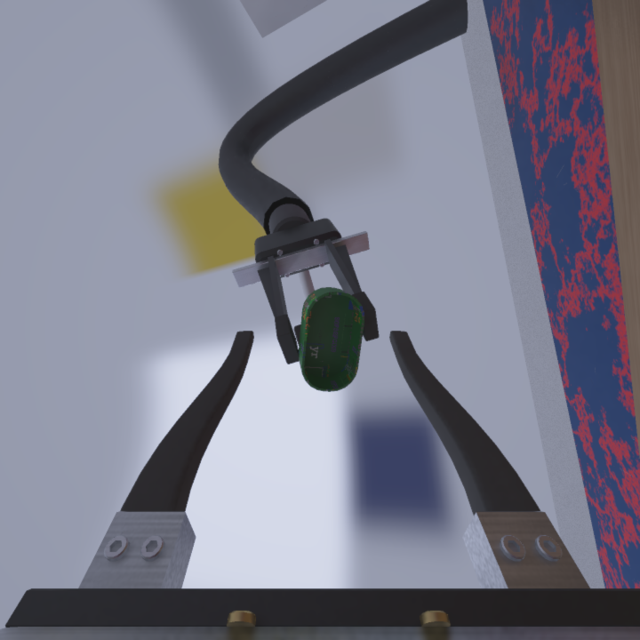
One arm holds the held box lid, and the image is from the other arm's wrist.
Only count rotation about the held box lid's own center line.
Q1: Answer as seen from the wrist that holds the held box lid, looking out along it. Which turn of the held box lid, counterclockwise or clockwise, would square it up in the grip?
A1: Clockwise
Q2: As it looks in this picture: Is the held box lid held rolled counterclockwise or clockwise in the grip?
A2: Clockwise
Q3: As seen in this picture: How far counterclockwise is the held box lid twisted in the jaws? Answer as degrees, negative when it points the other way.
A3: -21
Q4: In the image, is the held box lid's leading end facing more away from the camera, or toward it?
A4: Toward
